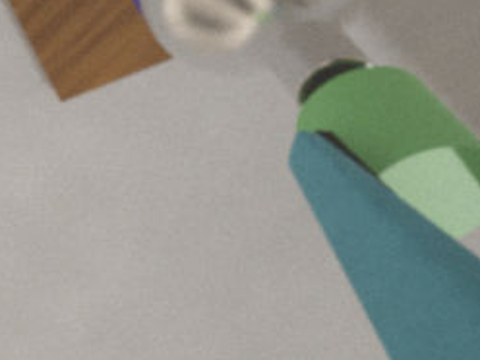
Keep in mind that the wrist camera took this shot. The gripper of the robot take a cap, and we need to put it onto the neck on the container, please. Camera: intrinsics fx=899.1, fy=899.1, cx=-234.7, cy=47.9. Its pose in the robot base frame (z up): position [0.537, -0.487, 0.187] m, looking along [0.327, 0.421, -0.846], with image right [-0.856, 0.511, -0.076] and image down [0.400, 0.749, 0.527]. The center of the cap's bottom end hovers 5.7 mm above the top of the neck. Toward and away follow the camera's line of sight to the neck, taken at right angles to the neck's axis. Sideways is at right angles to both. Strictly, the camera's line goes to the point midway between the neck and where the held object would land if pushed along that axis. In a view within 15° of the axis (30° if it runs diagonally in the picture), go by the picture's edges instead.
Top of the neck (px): (339, 91)
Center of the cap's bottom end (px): (359, 114)
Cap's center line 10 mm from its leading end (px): (400, 163)
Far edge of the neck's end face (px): (358, 114)
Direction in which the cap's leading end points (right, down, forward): [0.04, -0.54, 0.84]
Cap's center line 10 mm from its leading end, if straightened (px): (398, 162)
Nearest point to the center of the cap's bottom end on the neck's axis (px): (358, 115)
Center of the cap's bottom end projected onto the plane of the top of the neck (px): (339, 90)

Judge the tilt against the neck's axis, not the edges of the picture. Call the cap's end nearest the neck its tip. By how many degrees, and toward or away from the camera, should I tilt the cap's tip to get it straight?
2 degrees, away from the camera.

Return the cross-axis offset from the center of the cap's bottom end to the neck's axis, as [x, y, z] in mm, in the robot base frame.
[0.1, 0.1, 0.0]

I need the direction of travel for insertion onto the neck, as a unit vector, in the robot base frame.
[0.00, 0.00, -1.00]
